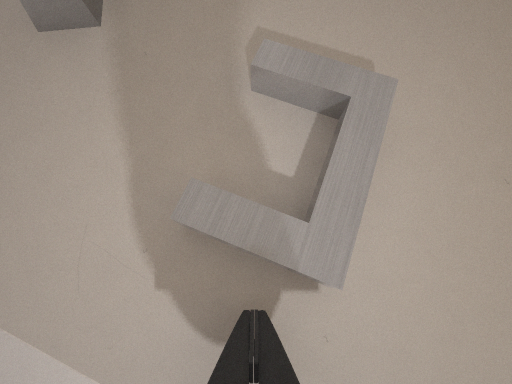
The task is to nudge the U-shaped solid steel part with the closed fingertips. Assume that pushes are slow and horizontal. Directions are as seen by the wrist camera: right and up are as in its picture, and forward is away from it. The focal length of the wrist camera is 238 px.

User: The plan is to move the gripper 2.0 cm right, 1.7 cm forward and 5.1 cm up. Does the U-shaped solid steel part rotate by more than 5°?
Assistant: No

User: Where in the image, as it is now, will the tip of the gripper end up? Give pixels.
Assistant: (284, 227)

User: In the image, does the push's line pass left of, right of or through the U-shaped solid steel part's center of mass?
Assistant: Through it
